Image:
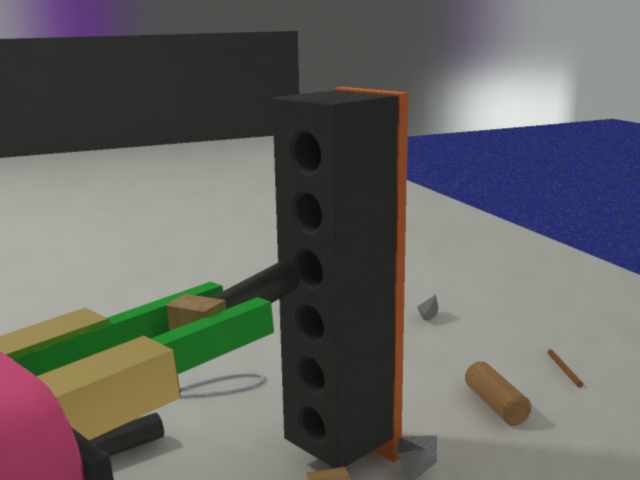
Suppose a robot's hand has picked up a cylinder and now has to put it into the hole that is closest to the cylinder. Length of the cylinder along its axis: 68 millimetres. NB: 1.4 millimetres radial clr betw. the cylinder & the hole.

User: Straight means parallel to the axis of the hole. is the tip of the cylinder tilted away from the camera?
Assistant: yes
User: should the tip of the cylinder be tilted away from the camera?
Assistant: no
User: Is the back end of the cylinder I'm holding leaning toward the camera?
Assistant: Yes.
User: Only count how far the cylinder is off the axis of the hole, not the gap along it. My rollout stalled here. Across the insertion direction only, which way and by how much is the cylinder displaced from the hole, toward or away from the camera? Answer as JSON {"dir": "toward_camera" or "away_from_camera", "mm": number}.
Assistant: {"dir": "away_from_camera", "mm": 1.8}
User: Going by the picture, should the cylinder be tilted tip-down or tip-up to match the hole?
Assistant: tip-down
